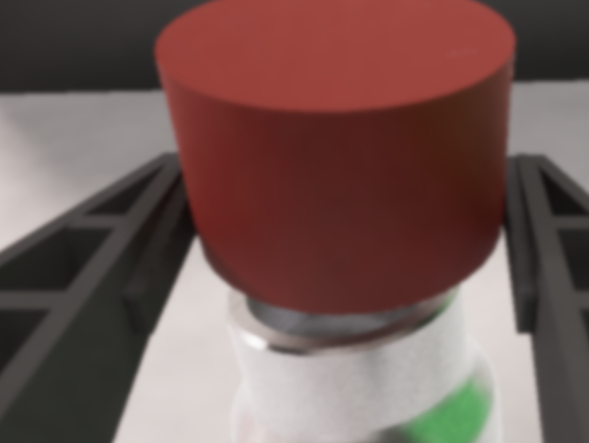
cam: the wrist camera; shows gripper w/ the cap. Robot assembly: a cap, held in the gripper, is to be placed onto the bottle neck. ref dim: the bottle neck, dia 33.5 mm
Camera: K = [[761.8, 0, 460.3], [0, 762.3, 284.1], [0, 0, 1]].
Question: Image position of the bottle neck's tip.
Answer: [343, 278]
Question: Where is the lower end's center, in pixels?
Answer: [354, 220]
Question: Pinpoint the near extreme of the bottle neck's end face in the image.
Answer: [354, 345]
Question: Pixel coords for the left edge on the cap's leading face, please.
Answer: [200, 236]
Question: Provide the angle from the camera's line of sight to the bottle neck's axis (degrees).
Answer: 59°
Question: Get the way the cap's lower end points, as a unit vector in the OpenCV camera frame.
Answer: [-0.02, 0.79, 0.62]
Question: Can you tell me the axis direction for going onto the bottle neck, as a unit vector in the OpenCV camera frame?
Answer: [0.07, 0.83, 0.55]
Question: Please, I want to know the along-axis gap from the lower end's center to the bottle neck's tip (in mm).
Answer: 11.6 mm
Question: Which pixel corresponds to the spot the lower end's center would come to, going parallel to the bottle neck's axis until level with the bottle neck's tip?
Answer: [367, 296]
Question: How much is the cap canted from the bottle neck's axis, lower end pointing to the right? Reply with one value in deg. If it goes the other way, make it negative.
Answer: -4
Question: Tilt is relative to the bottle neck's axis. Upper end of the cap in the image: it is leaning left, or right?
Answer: right
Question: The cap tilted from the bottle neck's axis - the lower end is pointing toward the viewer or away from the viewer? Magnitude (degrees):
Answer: away, 6°
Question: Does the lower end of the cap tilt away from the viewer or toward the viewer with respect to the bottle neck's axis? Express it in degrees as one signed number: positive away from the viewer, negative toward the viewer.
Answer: 6
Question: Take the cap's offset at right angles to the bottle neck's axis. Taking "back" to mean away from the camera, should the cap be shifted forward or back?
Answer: back
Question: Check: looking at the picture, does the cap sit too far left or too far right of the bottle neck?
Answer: Too far right
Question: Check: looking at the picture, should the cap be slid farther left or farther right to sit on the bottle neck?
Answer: Farther left
